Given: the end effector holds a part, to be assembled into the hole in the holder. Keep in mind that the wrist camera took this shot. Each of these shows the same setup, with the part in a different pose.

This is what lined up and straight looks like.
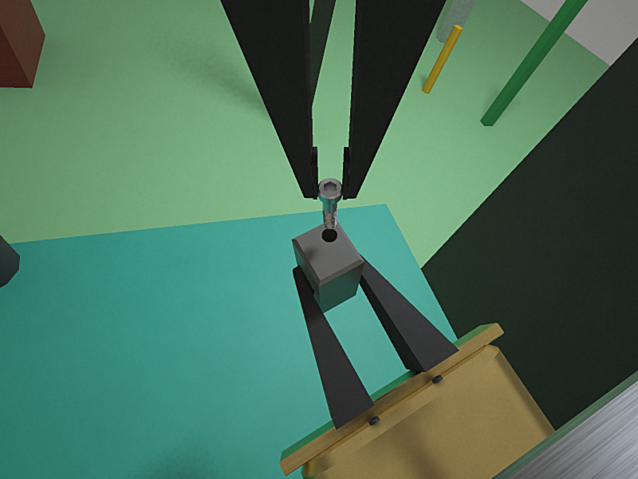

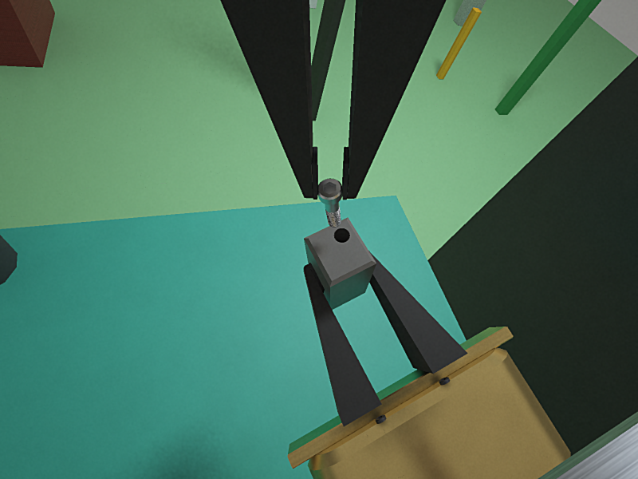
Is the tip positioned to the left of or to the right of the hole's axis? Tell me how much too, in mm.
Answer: Left, 3.7 mm

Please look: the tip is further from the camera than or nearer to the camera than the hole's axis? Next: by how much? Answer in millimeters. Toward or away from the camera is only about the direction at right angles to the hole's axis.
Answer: Further, 1.3 mm

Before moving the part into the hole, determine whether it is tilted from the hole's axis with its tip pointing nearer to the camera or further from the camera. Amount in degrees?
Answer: 0°
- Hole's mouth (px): [341, 235]
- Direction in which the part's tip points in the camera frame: [0.11, 0.40, 0.91]

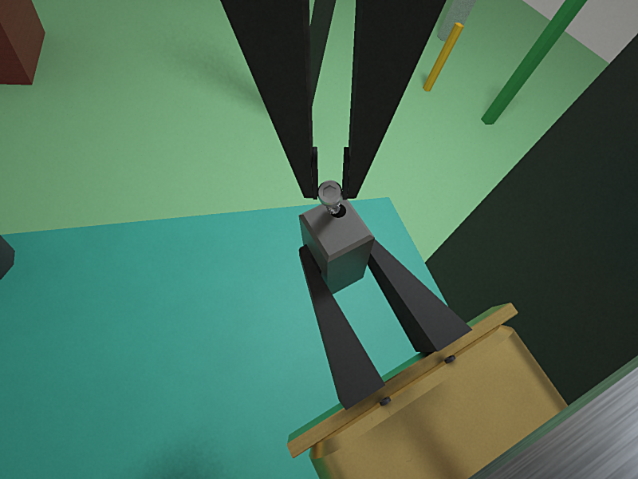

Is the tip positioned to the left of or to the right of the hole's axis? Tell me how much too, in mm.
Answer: Left, 2.1 mm

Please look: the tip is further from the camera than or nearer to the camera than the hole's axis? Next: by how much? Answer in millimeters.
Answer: Nearer, 0.1 mm

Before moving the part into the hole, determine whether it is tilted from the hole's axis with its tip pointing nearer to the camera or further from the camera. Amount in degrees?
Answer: Further, 20°
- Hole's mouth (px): [338, 210]
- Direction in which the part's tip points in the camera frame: [0.10, 0.12, 0.99]

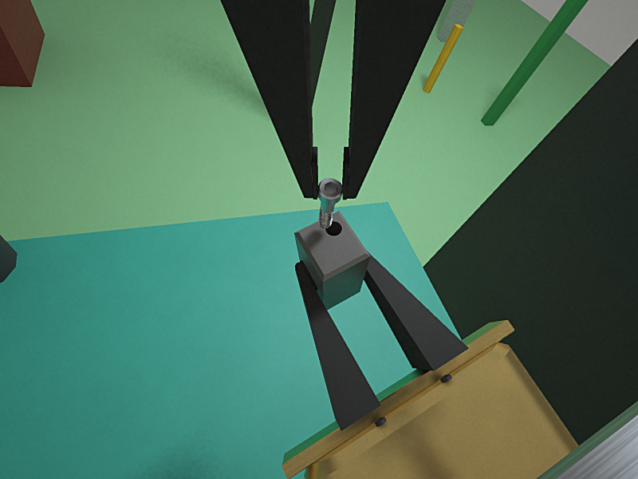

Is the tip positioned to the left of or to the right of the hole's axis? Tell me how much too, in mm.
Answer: Left, 4.1 mm

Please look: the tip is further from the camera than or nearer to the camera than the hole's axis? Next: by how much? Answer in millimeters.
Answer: Further, 0.3 mm

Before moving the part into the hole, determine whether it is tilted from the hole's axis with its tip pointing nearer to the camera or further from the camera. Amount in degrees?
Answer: Further, 1°
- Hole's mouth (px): [333, 228]
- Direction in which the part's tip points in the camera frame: [-0.07, 0.42, 0.90]

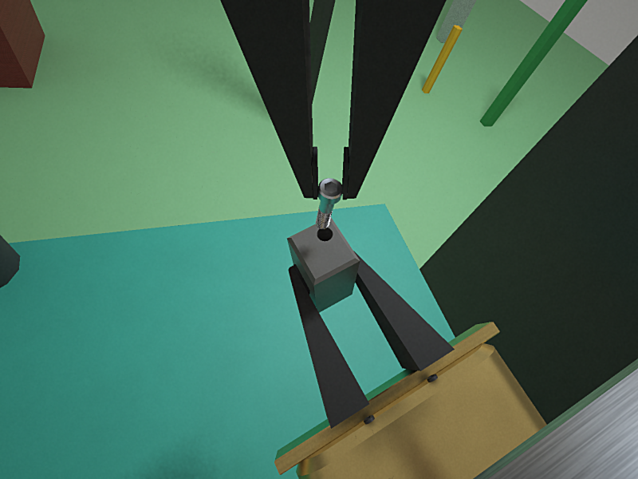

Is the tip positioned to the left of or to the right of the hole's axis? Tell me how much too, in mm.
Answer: Left, 1.1 mm

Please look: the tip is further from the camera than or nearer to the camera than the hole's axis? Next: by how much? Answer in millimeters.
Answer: Nearer, 0.5 mm

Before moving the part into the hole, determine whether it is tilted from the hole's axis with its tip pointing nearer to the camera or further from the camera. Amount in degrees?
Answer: 0°
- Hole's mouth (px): [324, 234]
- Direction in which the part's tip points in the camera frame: [-0.11, 0.44, 0.89]

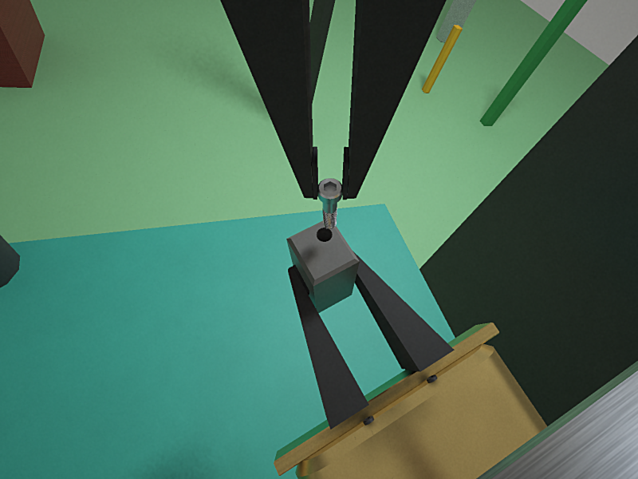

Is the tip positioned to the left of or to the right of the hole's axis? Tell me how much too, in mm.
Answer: Right, 2.4 mm

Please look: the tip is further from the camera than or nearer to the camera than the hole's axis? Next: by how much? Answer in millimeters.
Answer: Nearer, 0.1 mm

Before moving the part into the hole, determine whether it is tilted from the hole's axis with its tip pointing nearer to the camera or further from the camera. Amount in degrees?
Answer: 0°
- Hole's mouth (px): [324, 234]
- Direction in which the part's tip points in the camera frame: [0.02, 0.44, 0.90]

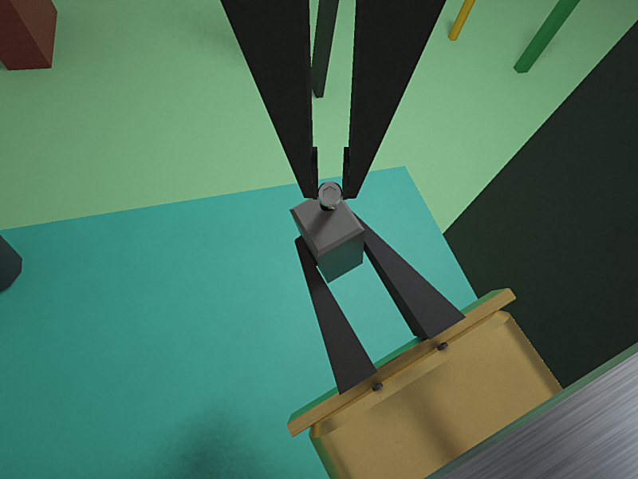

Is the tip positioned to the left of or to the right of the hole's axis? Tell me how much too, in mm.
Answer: Right, 2.2 mm

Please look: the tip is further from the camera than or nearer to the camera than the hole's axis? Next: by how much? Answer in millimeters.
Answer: Nearer, 0.7 mm

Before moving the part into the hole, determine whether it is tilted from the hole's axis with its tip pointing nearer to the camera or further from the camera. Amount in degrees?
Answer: Further, 19°
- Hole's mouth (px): [327, 203]
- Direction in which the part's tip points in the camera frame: [0.08, 0.02, 1.00]

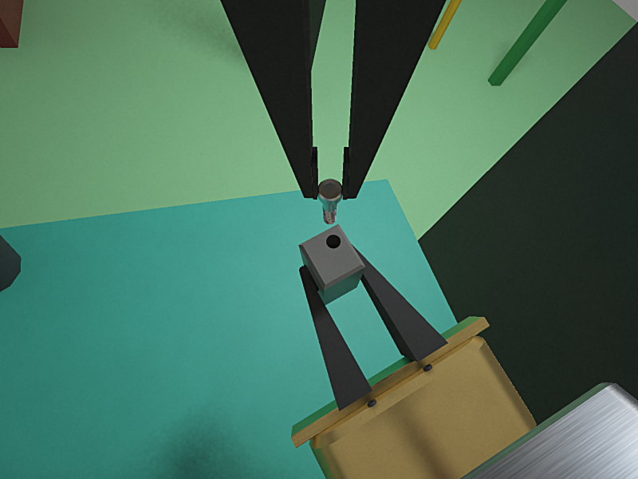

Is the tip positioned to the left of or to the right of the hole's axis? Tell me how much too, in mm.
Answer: Left, 2.1 mm

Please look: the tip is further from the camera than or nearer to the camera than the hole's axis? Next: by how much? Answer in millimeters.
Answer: Further, 2.1 mm

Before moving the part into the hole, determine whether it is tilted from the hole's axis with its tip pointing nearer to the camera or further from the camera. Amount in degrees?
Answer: 0°
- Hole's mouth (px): [333, 241]
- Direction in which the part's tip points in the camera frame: [0.03, 0.34, 0.94]
